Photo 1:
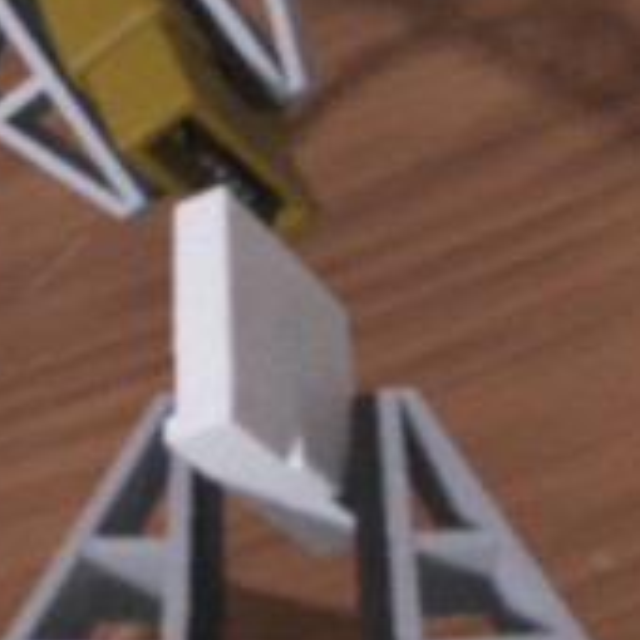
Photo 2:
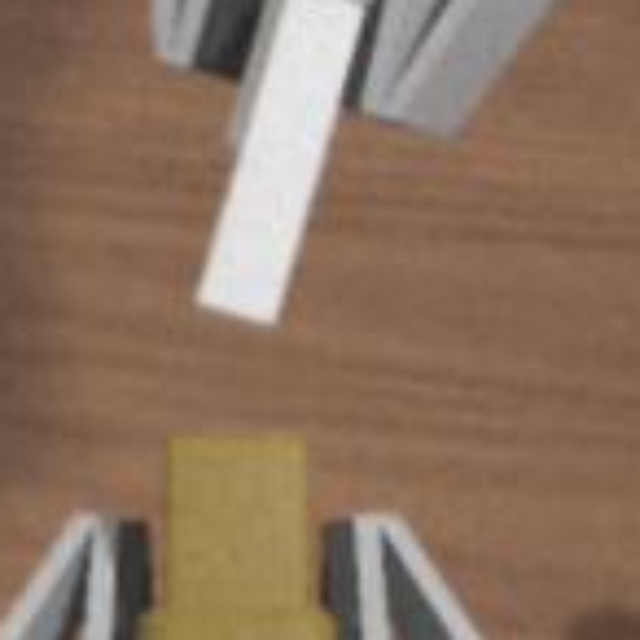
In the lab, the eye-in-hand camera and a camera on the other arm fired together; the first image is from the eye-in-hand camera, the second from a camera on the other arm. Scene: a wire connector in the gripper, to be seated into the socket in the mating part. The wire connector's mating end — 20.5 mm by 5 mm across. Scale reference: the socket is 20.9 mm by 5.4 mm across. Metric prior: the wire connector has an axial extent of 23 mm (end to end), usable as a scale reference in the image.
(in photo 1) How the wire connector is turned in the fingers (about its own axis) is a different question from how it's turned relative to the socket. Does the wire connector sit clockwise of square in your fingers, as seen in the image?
No

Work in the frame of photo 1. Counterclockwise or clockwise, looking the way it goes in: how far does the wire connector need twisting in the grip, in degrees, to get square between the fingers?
clockwise, 30 degrees

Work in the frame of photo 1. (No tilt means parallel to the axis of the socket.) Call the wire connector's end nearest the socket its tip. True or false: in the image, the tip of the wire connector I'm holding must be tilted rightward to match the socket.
False

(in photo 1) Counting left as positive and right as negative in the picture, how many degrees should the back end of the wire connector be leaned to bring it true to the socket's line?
-18°
